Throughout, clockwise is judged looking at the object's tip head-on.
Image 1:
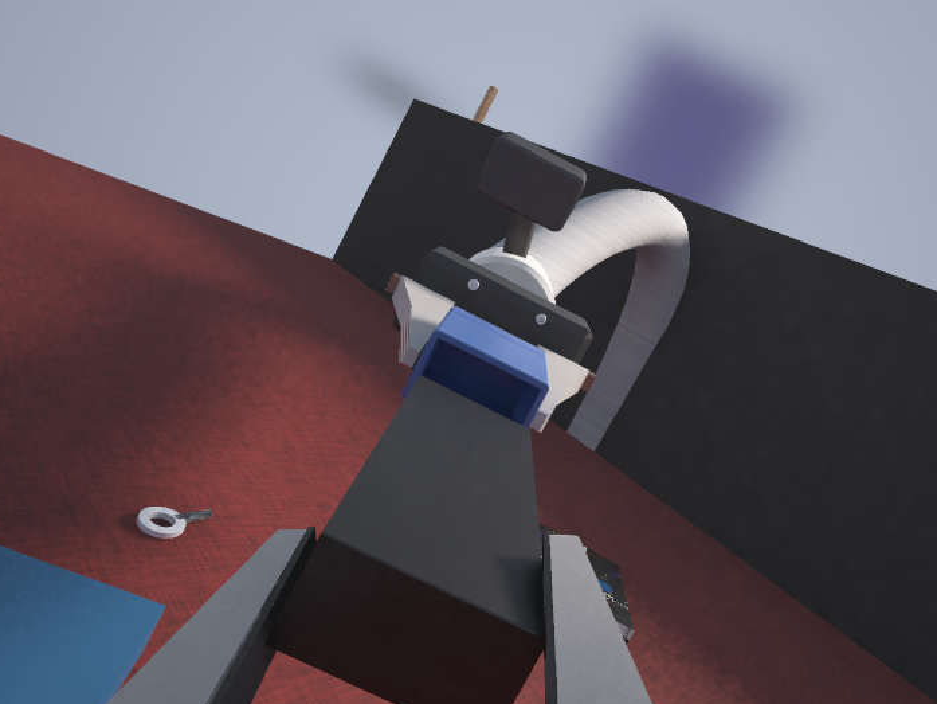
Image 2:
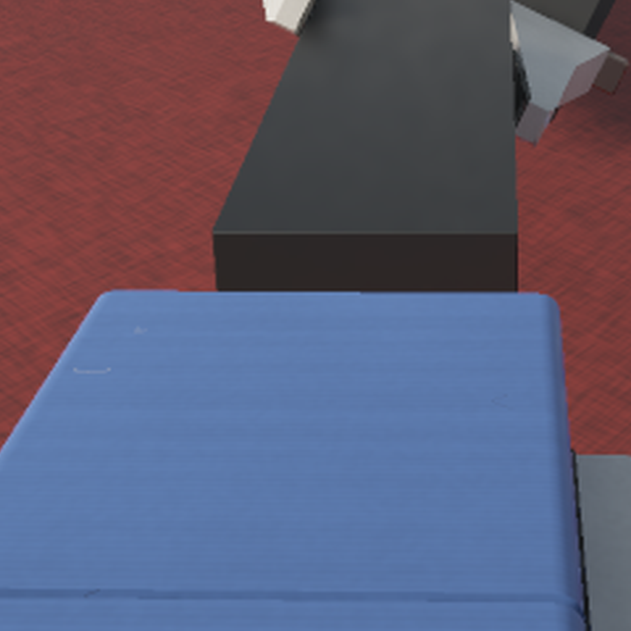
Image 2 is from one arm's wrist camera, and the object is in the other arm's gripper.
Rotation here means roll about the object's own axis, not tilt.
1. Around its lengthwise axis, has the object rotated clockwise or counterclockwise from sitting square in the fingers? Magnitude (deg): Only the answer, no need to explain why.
26.5 degrees counterclockwise
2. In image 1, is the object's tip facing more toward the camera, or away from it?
Away
